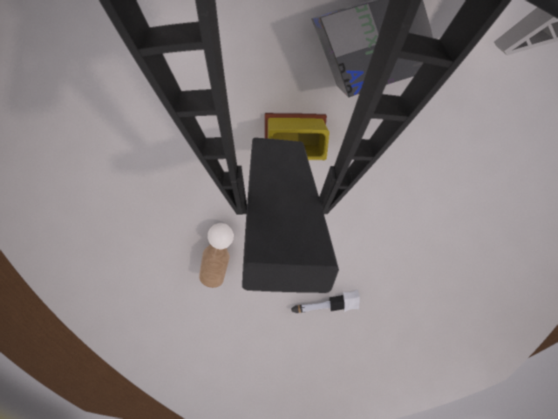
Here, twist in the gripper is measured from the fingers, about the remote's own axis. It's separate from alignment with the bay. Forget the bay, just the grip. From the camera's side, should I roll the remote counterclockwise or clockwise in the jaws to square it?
counterclockwise
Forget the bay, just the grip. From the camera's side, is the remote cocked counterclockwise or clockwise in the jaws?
clockwise
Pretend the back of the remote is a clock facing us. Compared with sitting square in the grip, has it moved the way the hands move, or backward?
It has moved the way the hands move, 5.5°.
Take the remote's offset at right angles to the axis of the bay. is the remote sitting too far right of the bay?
no
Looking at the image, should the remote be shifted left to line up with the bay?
No
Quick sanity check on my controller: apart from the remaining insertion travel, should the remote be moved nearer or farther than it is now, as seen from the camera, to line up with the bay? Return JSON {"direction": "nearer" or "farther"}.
{"direction": "farther"}
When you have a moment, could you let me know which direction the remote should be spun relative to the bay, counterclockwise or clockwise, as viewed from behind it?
Counterclockwise
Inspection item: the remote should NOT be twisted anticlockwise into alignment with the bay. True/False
False
